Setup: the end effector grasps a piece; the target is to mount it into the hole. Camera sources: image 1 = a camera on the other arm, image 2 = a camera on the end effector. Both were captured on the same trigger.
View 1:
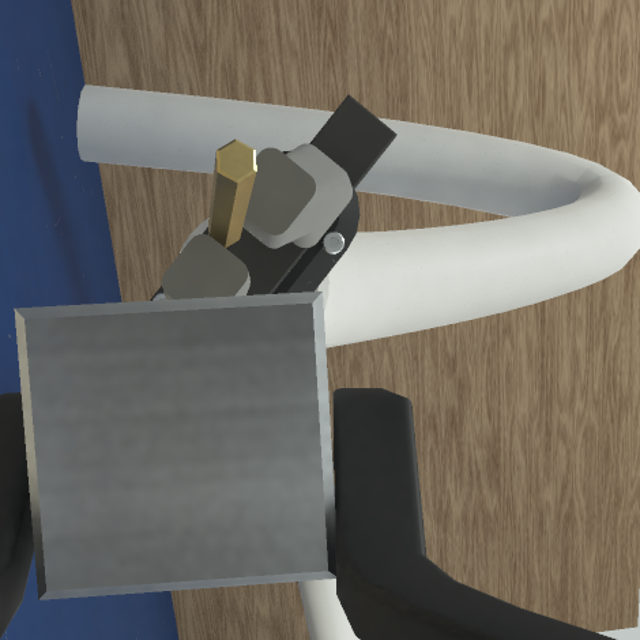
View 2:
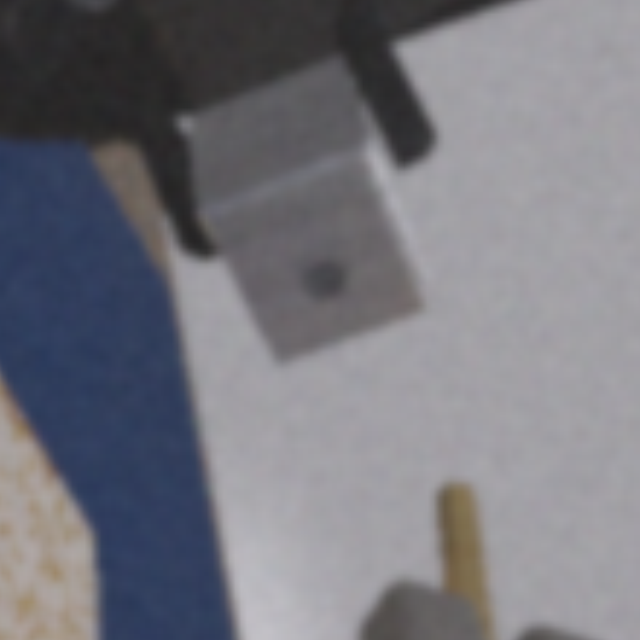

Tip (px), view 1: [236, 160]
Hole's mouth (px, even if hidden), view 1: [205, 409]
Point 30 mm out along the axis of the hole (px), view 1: [218, 390]
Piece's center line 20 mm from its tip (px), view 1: [228, 204]
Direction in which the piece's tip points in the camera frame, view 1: [0.15, -0.06, -0.99]
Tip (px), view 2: [456, 496]
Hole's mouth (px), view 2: [323, 280]
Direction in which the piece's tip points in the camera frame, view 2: [0.13, -0.41, 0.90]
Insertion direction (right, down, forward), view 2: [-0.01, -0.49, 0.87]
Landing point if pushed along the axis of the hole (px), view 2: [436, 431]
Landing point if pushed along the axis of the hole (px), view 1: [233, 142]
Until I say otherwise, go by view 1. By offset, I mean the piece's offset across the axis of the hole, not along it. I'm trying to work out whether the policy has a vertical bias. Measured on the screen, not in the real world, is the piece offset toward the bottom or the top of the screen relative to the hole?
Top
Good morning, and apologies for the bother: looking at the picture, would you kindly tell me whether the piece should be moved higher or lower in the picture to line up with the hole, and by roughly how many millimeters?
Lower, by 27.1 mm
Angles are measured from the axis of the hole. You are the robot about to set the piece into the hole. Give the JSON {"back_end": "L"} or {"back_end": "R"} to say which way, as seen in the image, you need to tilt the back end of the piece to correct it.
{"back_end": "R"}
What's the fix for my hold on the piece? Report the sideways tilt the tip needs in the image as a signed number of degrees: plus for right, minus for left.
-5°
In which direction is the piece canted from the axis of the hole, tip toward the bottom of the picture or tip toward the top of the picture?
Up
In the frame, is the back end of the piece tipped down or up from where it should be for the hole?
down
